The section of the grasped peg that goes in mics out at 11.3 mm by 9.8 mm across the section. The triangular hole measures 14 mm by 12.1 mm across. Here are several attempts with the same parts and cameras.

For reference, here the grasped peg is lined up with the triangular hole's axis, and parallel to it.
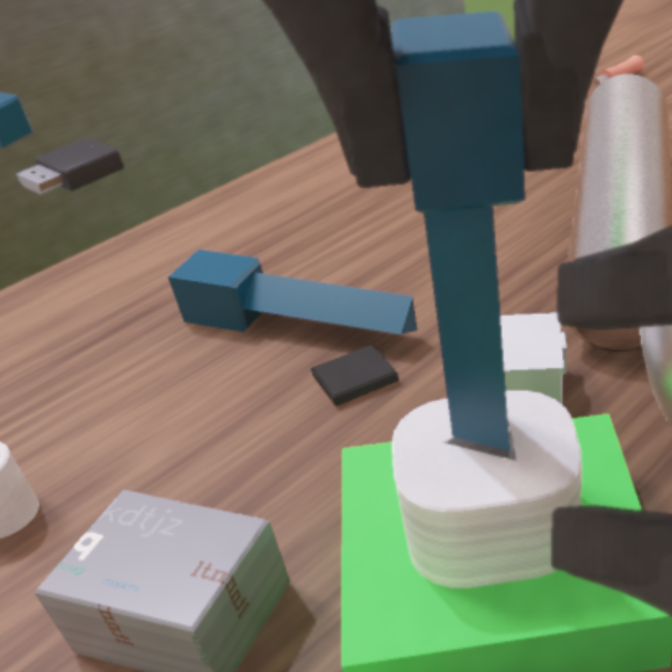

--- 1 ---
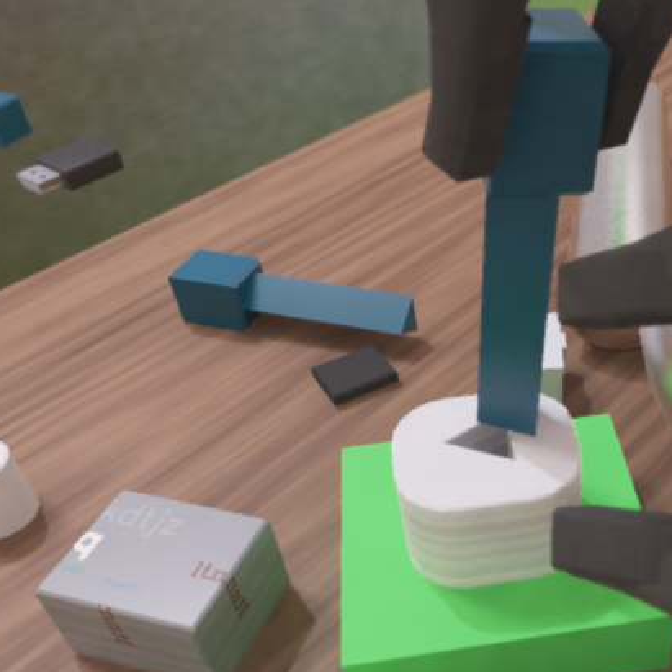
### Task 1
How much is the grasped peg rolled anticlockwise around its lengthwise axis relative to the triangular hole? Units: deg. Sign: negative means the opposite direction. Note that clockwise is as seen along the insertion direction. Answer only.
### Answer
+4.4

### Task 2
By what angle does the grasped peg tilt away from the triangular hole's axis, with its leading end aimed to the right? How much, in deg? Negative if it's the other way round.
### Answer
-6.0
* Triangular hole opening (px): [488, 436]
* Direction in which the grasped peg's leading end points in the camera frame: [-0.08, 0.74, 0.66]
